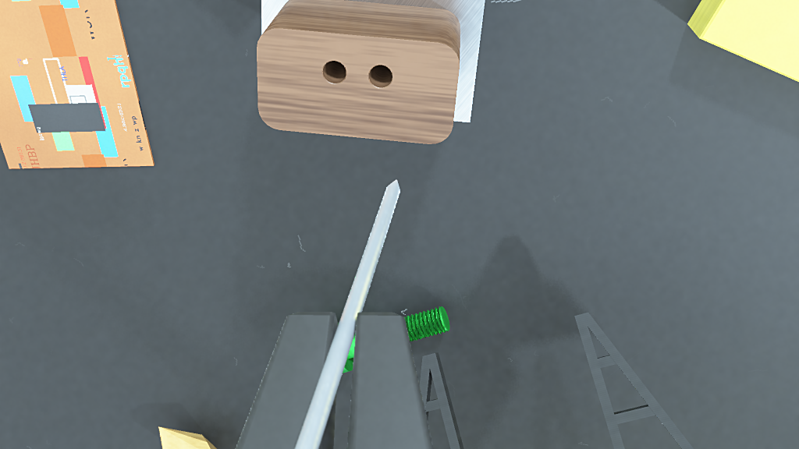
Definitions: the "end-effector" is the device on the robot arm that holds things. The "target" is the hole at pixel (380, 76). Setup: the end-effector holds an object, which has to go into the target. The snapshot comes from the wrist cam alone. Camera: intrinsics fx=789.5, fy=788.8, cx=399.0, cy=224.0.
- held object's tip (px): (396, 180)
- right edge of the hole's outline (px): (392, 79)
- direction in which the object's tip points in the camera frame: [0.15, -0.51, 0.85]
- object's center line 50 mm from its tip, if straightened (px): (363, 373)
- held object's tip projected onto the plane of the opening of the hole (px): (411, 94)
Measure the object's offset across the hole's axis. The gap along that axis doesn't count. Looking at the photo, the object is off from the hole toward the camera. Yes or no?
No
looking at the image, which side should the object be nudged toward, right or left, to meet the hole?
left
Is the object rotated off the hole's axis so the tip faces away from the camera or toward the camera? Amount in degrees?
toward, 1.3 degrees
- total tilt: 4.4 degrees
